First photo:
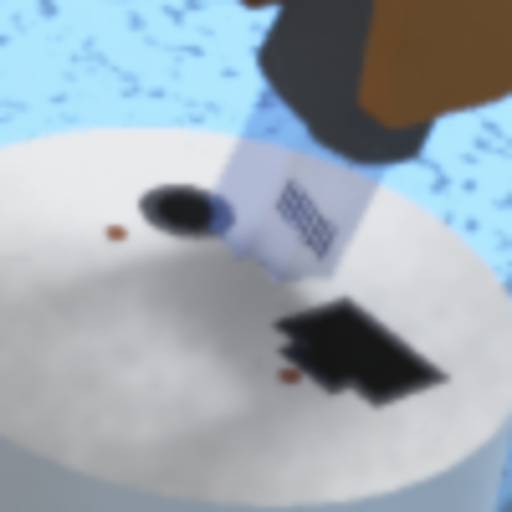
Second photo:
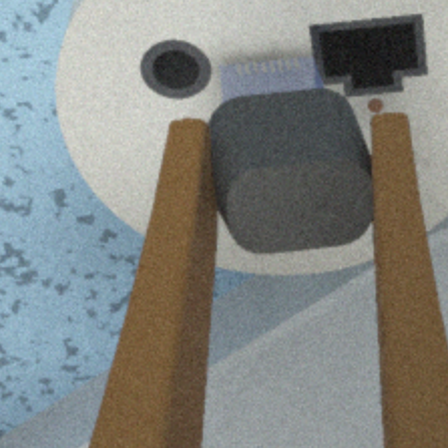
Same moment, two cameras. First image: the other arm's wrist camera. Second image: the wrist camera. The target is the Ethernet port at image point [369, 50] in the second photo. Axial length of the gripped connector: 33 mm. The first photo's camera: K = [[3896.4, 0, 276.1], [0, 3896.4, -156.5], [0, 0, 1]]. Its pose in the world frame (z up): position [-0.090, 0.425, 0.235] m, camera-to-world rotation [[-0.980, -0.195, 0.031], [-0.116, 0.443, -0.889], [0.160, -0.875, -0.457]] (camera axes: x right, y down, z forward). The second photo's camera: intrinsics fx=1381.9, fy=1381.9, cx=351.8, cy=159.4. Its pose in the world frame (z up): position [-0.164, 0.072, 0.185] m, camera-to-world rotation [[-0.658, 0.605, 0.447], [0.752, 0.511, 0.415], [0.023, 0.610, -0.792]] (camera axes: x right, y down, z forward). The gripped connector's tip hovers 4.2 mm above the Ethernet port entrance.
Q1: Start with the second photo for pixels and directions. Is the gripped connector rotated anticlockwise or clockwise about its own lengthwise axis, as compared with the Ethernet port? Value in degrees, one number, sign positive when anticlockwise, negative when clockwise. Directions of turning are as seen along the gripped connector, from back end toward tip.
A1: -5
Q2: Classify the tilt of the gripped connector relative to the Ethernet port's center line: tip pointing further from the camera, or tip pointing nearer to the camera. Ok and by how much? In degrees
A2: 11 degrees further
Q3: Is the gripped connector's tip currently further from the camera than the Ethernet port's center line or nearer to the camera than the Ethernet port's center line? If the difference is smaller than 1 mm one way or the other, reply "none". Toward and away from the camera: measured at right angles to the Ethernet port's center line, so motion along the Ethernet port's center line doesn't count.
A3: further
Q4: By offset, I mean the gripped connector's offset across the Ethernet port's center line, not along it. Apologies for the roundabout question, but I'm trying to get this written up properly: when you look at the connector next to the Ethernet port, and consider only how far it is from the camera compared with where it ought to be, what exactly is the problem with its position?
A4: It's too far from the camera
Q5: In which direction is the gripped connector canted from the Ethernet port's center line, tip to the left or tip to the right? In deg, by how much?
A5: 8 degrees left
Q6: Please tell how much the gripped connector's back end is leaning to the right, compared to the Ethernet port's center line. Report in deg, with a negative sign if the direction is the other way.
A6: 8
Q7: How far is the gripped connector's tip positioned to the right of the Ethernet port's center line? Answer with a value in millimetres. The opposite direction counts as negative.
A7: -12.6
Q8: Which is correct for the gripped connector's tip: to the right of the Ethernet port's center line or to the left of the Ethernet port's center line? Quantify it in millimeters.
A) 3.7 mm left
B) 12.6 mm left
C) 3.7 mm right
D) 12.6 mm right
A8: B
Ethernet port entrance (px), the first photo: (360, 351)
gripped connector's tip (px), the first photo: (268, 240)
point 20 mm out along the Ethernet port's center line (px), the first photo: (400, 161)
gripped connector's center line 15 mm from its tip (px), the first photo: (335, 109)
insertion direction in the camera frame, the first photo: [-0.16, 0.88, 0.46]
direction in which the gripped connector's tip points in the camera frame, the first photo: [-0.39, 0.81, 0.43]
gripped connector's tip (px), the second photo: (267, 84)
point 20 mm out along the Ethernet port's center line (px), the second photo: (374, 146)
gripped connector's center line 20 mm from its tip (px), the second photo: (286, 154)
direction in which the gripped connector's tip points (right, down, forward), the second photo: [-0.16, -0.43, 0.89]
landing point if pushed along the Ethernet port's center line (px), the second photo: (268, 65)
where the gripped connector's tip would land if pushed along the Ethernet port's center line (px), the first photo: (261, 279)
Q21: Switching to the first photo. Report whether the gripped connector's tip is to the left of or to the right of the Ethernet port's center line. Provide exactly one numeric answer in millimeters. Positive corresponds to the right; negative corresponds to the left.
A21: -10.0
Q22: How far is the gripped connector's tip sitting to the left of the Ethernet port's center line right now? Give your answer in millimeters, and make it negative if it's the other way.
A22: 10.0
